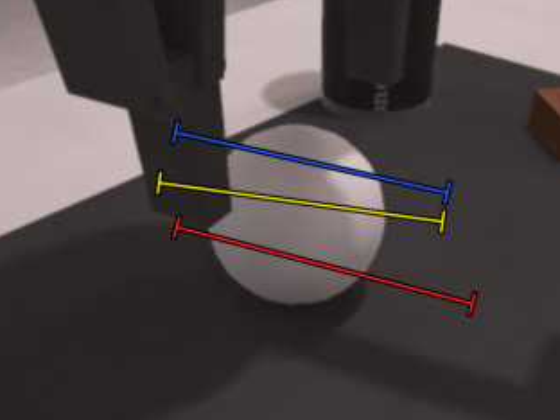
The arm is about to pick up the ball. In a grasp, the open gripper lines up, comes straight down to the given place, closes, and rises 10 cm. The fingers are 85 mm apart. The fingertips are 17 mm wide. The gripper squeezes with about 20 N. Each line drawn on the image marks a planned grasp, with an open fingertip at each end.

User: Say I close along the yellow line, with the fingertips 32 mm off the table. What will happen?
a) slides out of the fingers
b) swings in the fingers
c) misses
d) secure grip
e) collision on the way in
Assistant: d
